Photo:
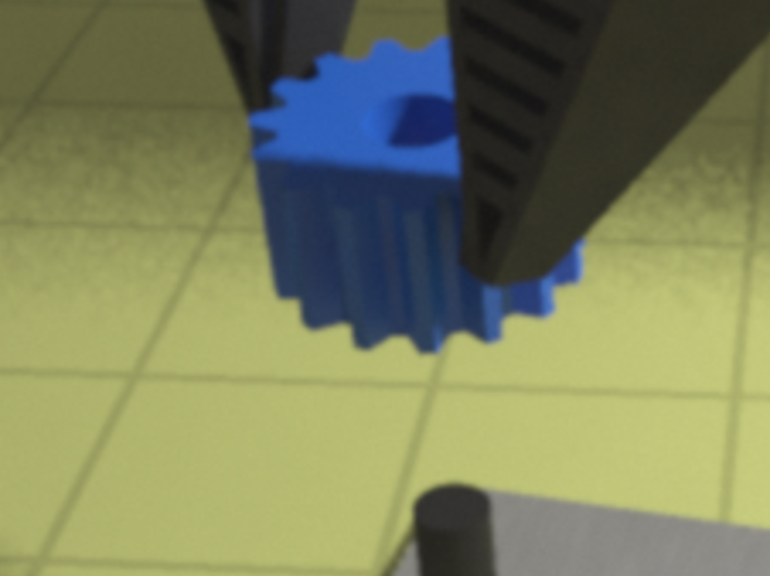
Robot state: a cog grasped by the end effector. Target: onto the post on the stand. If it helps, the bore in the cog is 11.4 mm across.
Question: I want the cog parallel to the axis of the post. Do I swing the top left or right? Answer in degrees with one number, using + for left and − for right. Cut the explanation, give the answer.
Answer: -1
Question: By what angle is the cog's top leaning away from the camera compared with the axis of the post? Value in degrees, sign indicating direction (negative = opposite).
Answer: -5
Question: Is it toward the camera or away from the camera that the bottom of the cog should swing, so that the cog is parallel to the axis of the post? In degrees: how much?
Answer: Toward, 5 degrees
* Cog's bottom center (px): (429,258)
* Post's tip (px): (451,506)
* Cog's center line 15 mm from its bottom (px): (417,148)
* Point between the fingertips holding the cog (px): (390,197)
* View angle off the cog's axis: 55 degrees
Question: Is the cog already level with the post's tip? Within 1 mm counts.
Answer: No
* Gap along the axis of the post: 35.6 mm
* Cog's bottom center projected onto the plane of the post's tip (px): (451,506)
